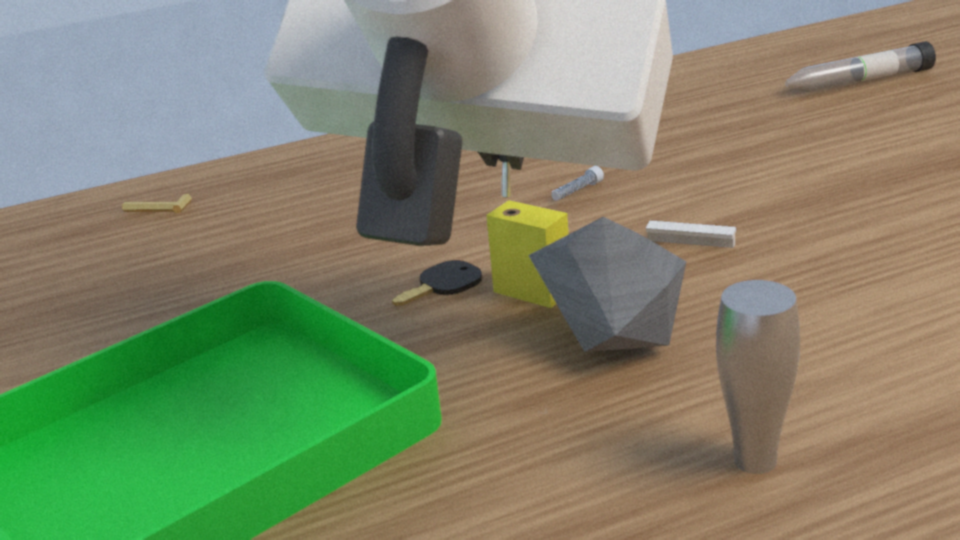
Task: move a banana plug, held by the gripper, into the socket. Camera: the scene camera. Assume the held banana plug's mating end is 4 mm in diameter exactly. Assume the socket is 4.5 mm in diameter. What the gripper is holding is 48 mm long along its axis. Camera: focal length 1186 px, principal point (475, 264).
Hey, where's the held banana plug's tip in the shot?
(506, 196)
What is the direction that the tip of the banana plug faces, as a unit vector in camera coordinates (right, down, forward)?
[0.01, 0.89, 0.46]
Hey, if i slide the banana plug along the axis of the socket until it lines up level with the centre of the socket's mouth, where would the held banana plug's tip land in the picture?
(507, 213)
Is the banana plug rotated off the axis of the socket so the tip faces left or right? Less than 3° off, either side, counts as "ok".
left
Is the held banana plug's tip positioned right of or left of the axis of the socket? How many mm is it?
left, 1.8 mm
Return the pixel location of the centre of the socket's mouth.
(511, 212)
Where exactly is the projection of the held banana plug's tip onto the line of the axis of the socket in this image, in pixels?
(510, 195)
